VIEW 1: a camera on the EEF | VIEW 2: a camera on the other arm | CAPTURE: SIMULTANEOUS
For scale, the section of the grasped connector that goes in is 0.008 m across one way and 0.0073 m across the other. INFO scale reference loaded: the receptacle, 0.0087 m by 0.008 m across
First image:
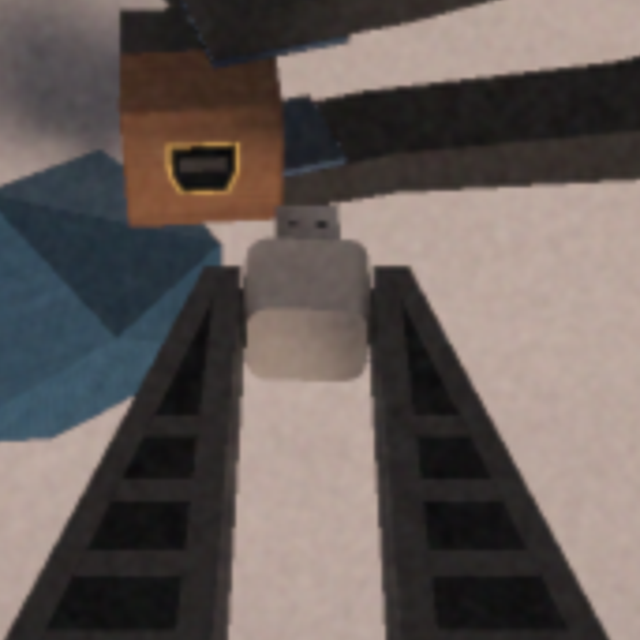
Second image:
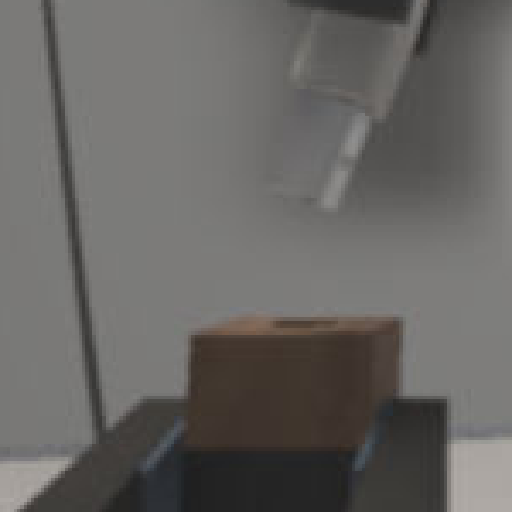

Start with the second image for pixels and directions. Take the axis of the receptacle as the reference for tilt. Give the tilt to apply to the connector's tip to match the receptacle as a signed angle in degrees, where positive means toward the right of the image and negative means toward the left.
+19°
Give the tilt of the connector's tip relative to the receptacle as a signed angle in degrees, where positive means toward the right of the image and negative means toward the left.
-19°
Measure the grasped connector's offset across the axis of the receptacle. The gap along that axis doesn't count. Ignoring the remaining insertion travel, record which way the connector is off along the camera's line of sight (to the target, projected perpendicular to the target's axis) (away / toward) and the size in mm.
Toward, 12.7 mm
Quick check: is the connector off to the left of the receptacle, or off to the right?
It's off to the left.
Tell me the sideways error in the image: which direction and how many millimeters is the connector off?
Left, 1.4 mm
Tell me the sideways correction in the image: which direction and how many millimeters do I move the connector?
Right, 1.4 mm
